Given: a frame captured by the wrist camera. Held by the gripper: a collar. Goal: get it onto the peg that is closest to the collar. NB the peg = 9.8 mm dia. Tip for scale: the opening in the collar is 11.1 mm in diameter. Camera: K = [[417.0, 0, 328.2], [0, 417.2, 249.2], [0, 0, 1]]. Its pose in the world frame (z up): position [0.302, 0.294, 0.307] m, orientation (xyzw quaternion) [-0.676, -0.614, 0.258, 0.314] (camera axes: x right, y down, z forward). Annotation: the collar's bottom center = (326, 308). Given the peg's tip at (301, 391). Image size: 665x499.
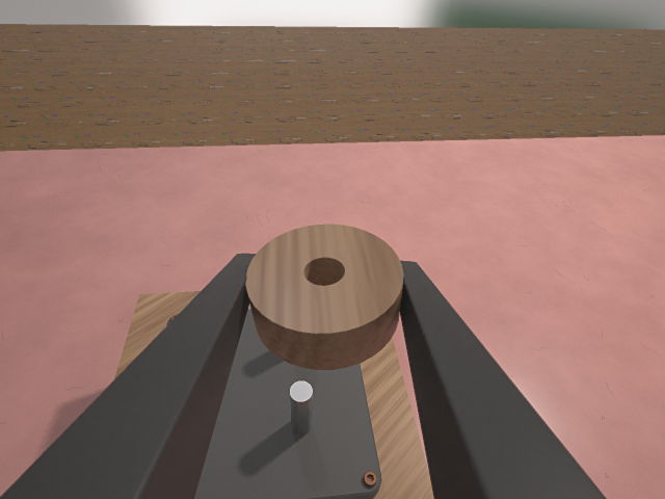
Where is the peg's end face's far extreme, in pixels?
(301, 380)
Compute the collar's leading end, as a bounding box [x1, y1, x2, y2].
[254, 260, 399, 370]
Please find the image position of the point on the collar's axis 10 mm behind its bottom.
(325, 284)
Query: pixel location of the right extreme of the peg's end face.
(312, 391)
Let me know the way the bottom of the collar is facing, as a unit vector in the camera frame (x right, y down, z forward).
[0.04, 0.76, 0.65]
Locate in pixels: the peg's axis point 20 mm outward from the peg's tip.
(300, 365)
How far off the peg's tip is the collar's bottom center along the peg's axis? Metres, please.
0.0698 m
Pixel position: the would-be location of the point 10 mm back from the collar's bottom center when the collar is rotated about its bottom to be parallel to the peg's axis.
(327, 284)
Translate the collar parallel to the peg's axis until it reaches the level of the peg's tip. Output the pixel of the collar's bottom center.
(320, 420)
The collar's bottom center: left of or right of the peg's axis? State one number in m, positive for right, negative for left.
0.0083
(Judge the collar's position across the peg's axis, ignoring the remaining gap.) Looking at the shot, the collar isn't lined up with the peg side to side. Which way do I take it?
Left
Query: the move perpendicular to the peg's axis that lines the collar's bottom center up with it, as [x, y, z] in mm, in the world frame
[-13.5, -7.0, 0.0]
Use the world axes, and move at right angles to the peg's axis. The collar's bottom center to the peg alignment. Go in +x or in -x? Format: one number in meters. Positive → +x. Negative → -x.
-0.0135
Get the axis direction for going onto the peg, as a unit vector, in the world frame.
[0.00, 0.00, -1.00]
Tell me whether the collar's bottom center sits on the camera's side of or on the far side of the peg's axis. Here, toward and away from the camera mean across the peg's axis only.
Camera's side
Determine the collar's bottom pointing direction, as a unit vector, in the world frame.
[0.04, 0.07, -1.00]
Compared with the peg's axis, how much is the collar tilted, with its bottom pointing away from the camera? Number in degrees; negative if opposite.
-2
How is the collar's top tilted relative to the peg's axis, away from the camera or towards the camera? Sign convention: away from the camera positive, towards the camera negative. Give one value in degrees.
2
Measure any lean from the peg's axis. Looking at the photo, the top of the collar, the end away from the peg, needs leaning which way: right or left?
right
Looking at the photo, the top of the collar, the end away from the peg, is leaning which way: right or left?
left
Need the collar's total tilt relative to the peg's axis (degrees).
5
